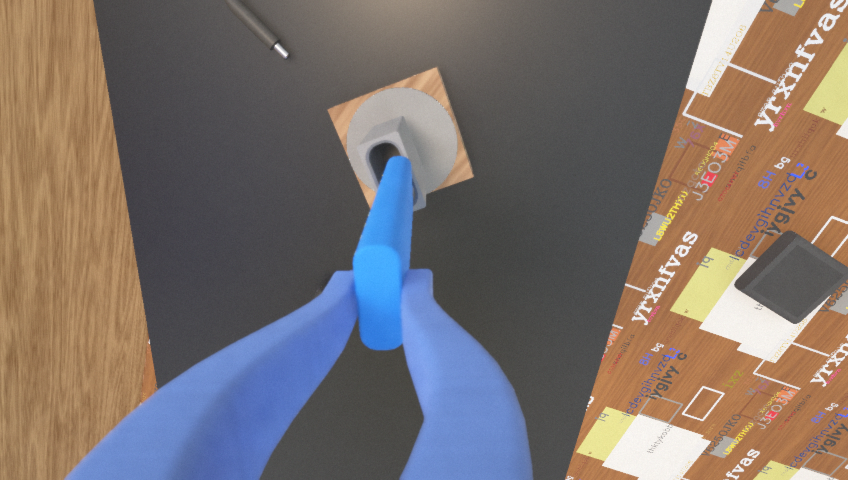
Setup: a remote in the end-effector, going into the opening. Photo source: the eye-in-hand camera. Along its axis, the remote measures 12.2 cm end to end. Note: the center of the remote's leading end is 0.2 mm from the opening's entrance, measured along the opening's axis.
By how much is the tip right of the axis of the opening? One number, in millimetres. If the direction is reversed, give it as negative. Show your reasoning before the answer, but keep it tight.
Tip at (400, 186), opening at (392, 177)
Gap along the axis ≈ 0.2 mm
Pushed straight in, it lands at (400, 186)
Its miss has a component of 7.9 px right
Scale that way ≈ 1.91 px/mm
Offset = 7.9 / 1.91 = 4.1 mm
=> 4.1
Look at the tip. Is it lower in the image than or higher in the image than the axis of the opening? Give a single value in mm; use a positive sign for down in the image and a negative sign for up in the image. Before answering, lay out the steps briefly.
Tip at (400, 186), opening at (392, 177)
Gap along the axis ≈ 0.2 mm
Pushed straight in, it lands at (400, 186)
Its miss has a component of 9.2 px down in the image
Scale that way ≈ 1.86 px/mm
Offset = 9.2 / 1.86 = 4.9 mm
=> 4.9
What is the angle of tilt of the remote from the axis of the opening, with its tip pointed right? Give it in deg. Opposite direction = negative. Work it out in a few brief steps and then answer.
Tip at (400, 186)
50 mm back along its center line: (394, 216)
If it were straight, that would be at (394, 216)
The difference has a component of 0.0 px left
At about 2.37 px/mm, that's 0.0 / 2.37 = 0.0 mm
Its rear end leans asin(0.0 / 50) = 0° that way
=> 0
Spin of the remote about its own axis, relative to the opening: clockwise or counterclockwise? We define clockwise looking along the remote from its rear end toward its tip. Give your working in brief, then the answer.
Across its tip, its midline runs from (389, 186) to (411, 186)
Matched to the opening, that would run from (390, 190) to (410, 182)
So it's rolled about 18° clockwise
=> Clockwise
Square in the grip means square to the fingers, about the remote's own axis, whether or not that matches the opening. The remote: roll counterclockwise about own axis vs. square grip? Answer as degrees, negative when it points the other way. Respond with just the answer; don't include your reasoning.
0
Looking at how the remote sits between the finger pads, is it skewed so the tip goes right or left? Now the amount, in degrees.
Left, 2 degrees
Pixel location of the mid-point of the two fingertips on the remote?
(384, 285)
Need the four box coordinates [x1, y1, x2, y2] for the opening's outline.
[368, 143, 414, 209]
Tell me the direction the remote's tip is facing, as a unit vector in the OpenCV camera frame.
[-0.02, -0.36, 0.93]
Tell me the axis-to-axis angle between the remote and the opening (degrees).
0 degrees
